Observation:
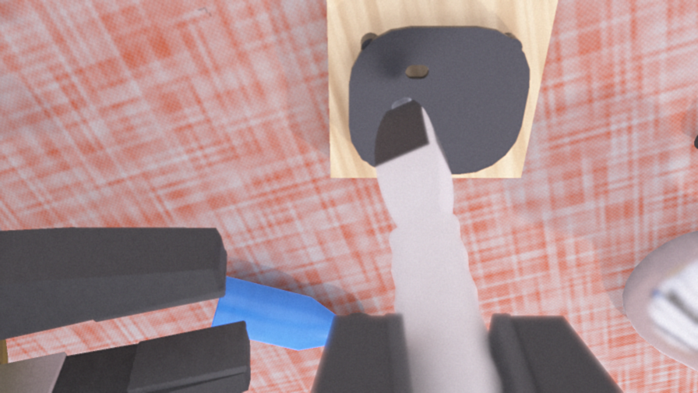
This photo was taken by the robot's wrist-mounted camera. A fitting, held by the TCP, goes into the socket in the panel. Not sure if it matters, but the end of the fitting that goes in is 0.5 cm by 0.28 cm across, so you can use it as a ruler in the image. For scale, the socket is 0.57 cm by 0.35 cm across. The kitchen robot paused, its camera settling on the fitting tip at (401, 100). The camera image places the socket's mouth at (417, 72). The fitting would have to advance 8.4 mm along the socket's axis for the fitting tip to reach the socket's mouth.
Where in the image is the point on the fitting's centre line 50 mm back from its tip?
(423, 232)
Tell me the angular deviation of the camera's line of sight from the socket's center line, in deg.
21 deg
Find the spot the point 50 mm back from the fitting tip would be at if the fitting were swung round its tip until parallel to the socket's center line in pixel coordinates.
(428, 224)
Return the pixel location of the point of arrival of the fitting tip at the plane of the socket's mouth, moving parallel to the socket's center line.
(398, 87)
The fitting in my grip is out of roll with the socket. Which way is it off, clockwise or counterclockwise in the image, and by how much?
Counterclockwise, by 27°.
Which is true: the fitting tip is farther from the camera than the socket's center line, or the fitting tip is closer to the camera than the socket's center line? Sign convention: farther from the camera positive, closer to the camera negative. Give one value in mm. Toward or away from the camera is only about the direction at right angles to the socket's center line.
2.4
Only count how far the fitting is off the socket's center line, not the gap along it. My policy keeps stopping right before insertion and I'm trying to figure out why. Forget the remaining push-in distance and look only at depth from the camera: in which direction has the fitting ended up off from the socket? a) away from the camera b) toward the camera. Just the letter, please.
a
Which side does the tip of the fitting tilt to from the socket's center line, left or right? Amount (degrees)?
right, 1 deg
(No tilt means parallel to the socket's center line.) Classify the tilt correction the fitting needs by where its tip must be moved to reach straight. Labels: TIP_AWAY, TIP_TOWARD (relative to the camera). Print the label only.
TIP_AWAY
